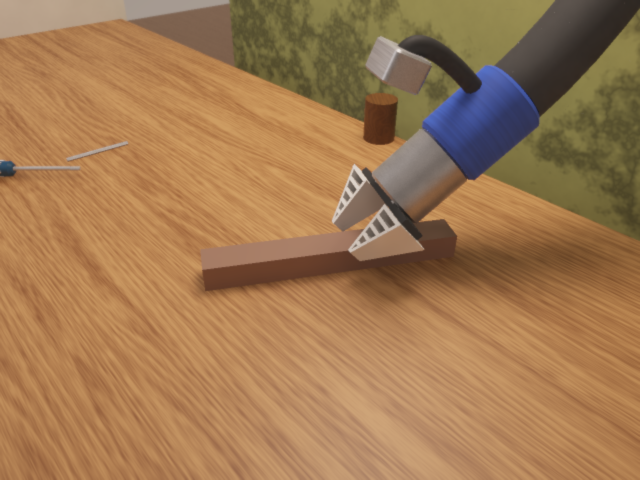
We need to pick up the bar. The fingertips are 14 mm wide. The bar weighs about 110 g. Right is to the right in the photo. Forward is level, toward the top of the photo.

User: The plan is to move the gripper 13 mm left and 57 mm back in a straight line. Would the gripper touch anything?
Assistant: Yes.
